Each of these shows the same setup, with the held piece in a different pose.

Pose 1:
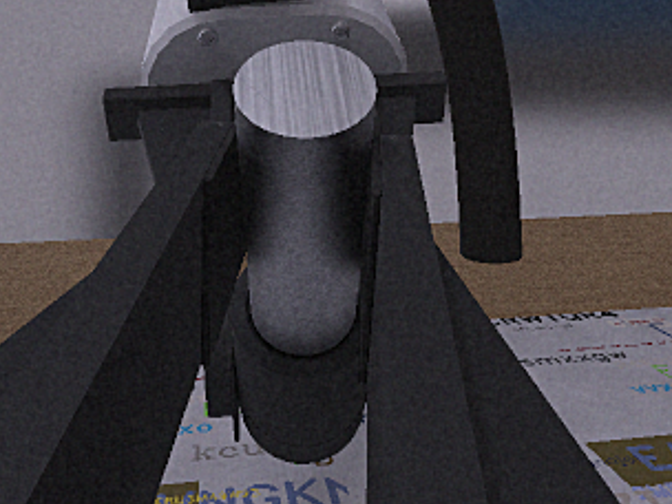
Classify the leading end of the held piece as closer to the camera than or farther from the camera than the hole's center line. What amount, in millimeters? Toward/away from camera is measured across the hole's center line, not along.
0.0 mm
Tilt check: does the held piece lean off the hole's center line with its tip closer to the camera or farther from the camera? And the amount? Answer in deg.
Closer, 0.2°
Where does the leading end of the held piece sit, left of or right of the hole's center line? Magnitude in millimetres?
0.0 mm
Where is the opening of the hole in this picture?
(303,304)
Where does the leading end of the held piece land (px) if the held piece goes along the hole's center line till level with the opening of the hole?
(303,304)

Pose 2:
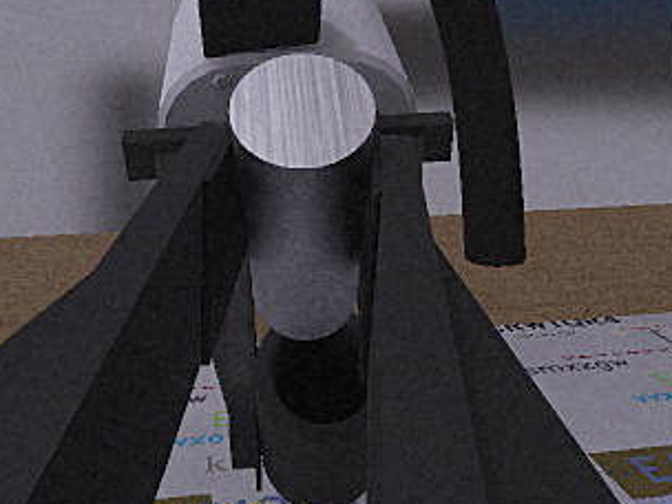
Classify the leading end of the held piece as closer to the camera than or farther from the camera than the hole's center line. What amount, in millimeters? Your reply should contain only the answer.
Farther, 5.8 mm
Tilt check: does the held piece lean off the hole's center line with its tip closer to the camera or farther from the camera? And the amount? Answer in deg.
Farther, 6.2°
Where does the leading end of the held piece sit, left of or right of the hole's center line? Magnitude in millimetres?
Left, 3.0 mm
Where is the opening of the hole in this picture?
(323,369)
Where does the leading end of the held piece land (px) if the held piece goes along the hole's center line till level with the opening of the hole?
(304,333)

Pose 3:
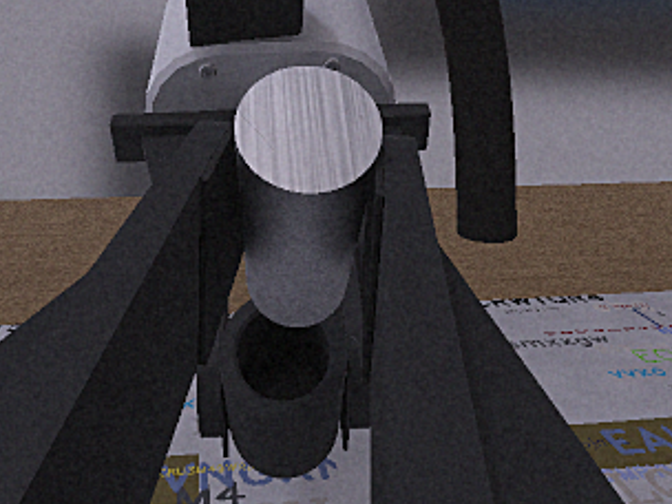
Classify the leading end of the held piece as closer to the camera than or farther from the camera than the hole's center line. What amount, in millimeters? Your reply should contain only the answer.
Farther, 2.9 mm
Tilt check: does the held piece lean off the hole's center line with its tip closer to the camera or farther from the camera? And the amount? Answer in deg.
Farther, 9.4°
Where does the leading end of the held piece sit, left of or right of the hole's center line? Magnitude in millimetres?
Right, 2.2 mm
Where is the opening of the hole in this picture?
(283,350)
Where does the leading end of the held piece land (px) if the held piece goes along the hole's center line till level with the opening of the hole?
(296,333)

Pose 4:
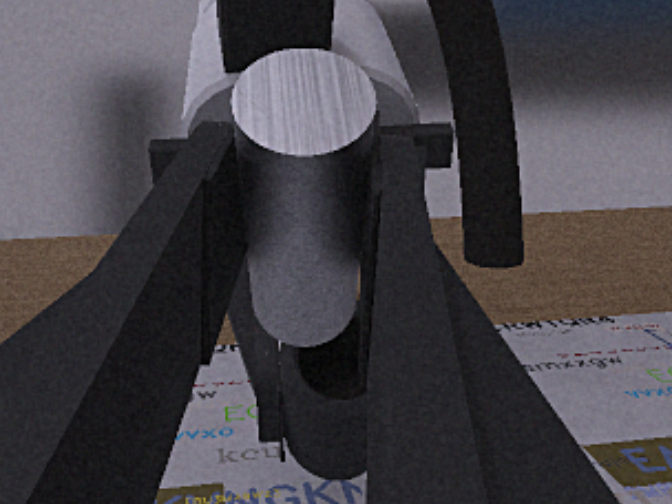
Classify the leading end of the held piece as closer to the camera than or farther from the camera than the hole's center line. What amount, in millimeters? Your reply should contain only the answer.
Closer, 5.2 mm
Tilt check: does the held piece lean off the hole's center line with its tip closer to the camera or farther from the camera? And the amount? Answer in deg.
Farther, 3.4°
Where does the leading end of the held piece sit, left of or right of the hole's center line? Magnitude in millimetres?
Left, 6.3 mm
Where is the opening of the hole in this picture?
(340,352)
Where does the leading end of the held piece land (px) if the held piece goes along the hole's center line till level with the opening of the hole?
(303,379)

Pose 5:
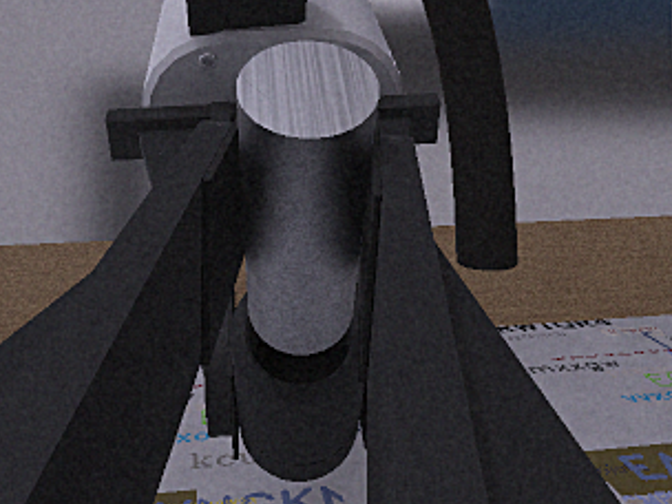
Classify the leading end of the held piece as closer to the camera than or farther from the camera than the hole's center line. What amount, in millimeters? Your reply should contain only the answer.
Closer, 0.1 mm
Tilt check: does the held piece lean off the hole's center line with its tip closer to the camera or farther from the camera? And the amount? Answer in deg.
0.0°
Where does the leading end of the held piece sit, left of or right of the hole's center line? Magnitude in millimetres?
0.0 mm
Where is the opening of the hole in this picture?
(300,330)
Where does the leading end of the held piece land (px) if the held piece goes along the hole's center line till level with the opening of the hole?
(300,331)

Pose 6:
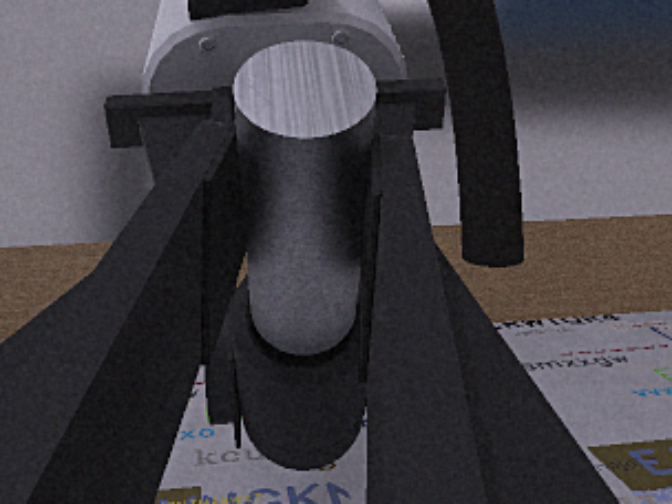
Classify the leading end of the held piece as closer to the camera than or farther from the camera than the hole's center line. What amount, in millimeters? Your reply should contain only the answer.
Farther, 0.2 mm
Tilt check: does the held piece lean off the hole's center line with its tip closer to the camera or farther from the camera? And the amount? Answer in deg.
0.0°
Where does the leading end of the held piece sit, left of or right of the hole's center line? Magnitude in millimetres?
0.0 mm
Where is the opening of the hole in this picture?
(303,312)
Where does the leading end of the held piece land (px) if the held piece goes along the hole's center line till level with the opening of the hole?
(303,311)

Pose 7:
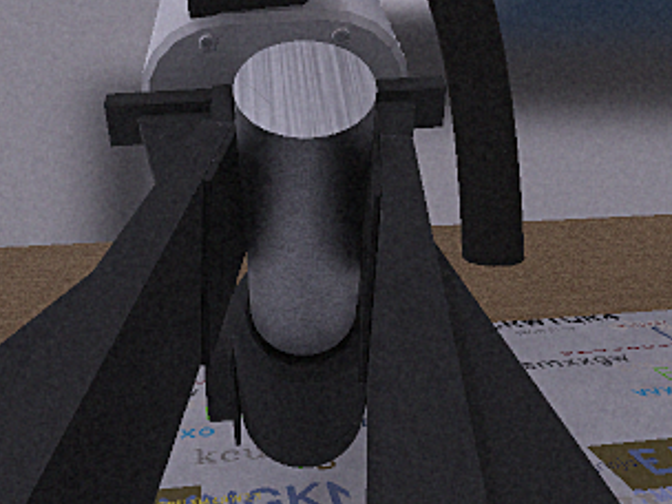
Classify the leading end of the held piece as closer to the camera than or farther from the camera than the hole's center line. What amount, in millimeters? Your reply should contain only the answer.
0.0 mm
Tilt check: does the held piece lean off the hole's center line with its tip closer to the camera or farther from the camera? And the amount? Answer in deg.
0.0°
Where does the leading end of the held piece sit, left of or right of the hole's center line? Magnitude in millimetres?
0.0 mm
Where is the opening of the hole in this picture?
(303,309)
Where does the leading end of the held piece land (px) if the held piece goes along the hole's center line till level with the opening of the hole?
(303,309)

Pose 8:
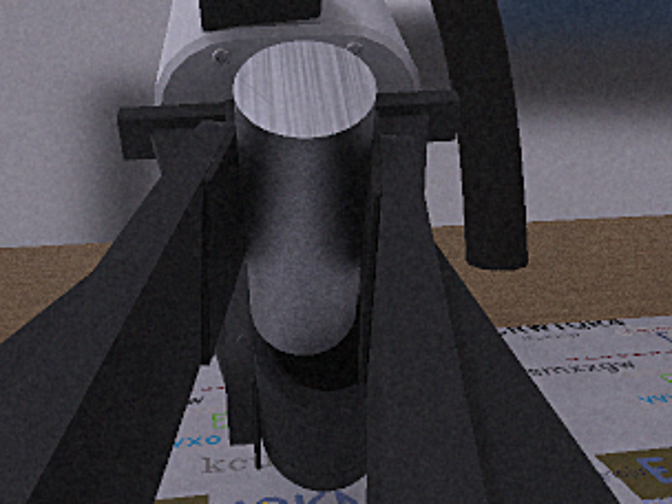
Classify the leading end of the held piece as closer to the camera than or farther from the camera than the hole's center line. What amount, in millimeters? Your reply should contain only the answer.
Farther, 2.4 mm
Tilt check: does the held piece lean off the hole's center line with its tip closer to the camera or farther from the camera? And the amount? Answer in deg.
0.0°
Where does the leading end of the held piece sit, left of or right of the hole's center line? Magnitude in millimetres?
Left, 3.5 mm
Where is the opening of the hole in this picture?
(326,334)
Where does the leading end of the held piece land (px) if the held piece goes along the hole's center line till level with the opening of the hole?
(303,318)
